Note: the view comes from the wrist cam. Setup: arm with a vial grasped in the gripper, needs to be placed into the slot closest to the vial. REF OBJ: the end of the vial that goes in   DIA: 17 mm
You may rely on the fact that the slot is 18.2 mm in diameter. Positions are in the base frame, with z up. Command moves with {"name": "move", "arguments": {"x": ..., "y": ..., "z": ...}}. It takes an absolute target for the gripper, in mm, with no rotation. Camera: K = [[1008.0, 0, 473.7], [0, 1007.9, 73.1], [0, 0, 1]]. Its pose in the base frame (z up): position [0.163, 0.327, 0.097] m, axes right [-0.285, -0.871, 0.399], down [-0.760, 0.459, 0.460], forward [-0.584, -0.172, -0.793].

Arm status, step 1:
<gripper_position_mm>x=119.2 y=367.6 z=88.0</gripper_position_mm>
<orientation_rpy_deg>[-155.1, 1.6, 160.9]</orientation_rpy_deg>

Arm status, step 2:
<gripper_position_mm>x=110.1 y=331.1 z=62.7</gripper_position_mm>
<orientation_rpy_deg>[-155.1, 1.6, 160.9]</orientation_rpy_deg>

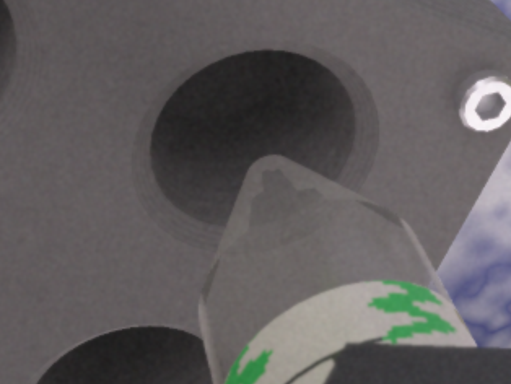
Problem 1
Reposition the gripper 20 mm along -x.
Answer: {"name": "move", "arguments": {"x": 90.1, "y": 331.1, "z": 62.7}}
